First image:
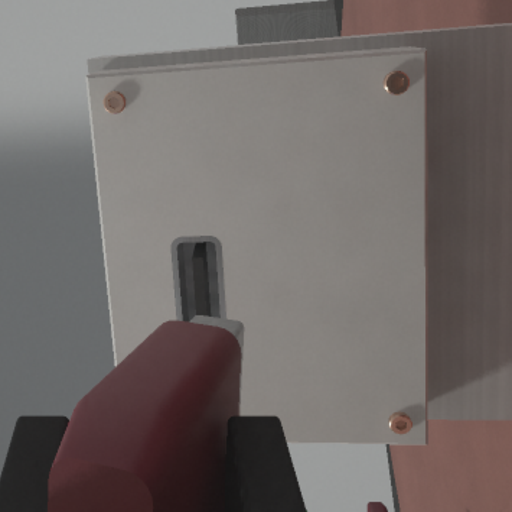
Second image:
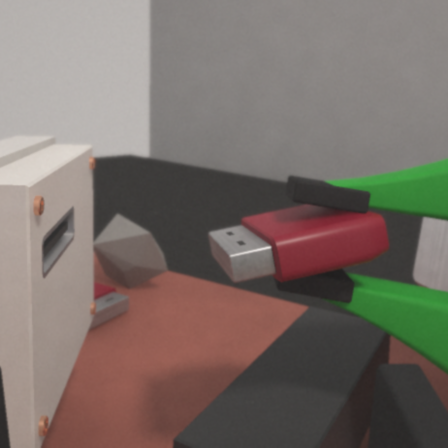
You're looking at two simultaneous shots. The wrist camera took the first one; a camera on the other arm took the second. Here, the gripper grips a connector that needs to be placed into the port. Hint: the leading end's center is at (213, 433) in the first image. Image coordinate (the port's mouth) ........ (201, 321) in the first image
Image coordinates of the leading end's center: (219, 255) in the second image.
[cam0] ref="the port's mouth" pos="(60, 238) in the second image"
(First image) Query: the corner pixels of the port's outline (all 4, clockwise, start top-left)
(176, 242), (215, 241), (225, 397), (188, 397)
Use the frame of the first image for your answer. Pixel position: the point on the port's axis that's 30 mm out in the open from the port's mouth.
(188, 403)
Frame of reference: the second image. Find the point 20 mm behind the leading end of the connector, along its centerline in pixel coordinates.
(291, 239)
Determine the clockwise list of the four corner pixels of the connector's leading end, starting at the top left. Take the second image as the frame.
(207, 231), (229, 254), (234, 284), (212, 255)
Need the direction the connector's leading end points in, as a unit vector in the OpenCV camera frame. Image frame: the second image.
[-0.97, 0.19, -0.11]
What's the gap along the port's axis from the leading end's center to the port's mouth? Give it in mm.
41.8 mm
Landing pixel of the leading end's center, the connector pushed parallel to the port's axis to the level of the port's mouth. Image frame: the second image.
(62, 253)
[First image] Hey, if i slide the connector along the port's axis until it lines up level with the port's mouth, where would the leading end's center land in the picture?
(224, 308)
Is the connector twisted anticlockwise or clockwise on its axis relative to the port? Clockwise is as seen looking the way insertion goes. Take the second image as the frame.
clockwise
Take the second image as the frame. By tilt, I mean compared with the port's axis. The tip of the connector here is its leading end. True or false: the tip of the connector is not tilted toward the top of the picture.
True
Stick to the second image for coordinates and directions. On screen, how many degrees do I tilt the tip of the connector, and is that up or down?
13°, up
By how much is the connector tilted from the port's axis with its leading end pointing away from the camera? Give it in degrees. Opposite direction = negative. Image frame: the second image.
-4
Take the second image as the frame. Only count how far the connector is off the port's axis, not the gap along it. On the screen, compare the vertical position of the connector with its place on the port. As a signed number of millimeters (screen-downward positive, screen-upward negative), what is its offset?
+3.8 mm
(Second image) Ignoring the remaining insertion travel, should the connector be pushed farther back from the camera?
No.
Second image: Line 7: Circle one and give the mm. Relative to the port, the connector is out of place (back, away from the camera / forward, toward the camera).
Back, away from the camera, 4.0 mm
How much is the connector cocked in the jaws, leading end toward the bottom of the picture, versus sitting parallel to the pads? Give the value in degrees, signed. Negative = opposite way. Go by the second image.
20
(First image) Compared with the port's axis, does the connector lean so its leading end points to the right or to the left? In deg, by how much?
12° right
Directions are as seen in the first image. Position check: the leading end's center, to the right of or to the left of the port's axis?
right
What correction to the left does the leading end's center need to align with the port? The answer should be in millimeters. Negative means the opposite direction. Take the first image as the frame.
4.2
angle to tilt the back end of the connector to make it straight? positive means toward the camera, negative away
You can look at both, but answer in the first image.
-6°
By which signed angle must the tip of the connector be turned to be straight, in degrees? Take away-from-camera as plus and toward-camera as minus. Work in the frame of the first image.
-6°
